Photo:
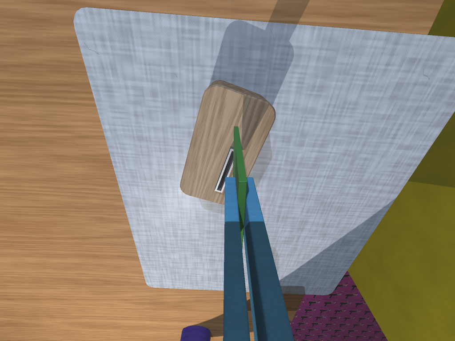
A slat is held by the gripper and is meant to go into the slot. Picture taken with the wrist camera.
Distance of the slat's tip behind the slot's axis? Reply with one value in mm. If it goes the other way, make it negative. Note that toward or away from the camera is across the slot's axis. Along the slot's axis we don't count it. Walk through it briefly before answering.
Leading end at (235,152), slot at (226,172)
Gap along the axis ≈ 11.2 mm
Pushed straight in, it lands at (234,146)
Its miss has a component of 25.3 px toward the viewer
Scale that way ≈ 1.12 px/mm
Offset = 25.3 / 1.12 = 22.6 mm
=> -22.6

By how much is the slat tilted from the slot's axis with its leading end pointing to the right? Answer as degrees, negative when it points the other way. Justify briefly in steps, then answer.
Leading end at (235,152)
50 mm back along its center line: (238,196)
If it were straight, that would be at (238,196)
The difference has a component of 0.0 px to the left
At about 2.09 px/mm, that's 0.0 / 2.09 = 0.0 mm
Its back end leans asin(0.0 / 50) = 0° that way
=> 0

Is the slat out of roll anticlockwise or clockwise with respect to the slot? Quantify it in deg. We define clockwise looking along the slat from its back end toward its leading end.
Anticlockwise, 19°
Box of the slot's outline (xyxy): [216, 150, 236, 191]
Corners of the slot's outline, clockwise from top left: (231,150), (236,152), (220,191), (216,189)
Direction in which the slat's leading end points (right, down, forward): [0.01, -0.50, 0.86]
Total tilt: 0°
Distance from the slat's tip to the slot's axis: 23.8 mm
